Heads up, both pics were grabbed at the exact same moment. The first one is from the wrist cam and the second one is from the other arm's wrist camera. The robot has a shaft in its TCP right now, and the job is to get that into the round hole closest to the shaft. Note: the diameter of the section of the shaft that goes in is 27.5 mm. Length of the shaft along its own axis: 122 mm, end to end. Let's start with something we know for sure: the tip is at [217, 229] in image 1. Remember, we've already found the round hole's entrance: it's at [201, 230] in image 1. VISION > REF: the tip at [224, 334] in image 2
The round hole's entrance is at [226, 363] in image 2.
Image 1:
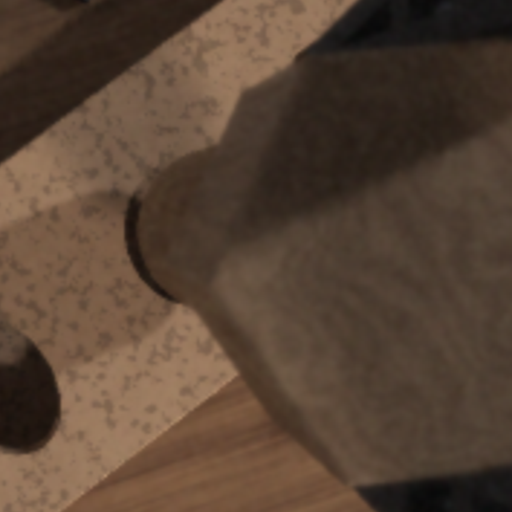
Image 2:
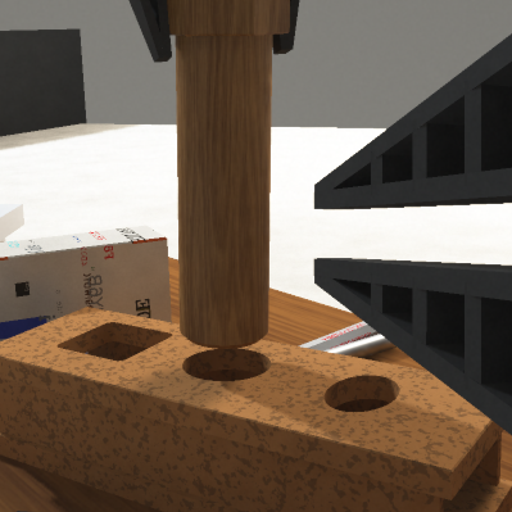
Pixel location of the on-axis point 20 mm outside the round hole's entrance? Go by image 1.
[223, 229]
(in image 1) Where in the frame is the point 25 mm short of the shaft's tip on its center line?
[240, 232]
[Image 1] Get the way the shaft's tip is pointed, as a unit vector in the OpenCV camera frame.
[-0.06, -0.03, 1.00]
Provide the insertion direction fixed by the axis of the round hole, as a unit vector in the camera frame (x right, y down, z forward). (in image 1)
[-0.11, -0.01, 0.99]
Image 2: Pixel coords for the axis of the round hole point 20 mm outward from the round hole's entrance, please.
[224, 302]
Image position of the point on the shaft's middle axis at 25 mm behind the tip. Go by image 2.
[223, 256]
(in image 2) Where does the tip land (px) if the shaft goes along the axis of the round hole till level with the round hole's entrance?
[225, 362]
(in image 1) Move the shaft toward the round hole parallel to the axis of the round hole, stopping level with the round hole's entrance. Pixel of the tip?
[206, 229]
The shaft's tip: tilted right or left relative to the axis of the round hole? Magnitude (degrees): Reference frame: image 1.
3° right
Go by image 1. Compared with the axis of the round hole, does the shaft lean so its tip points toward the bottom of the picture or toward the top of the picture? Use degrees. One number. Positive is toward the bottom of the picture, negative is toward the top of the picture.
-1
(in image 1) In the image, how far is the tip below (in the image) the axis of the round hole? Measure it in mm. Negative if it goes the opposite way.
-0.1
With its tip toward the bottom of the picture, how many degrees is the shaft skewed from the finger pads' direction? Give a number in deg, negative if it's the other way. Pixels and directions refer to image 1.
-2
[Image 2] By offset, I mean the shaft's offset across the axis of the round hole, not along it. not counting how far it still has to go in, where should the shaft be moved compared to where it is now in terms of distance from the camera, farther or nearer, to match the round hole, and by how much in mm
nearer, 0.9 mm
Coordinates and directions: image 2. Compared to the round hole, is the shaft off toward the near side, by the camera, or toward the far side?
Toward the far side, 0.9 mm.
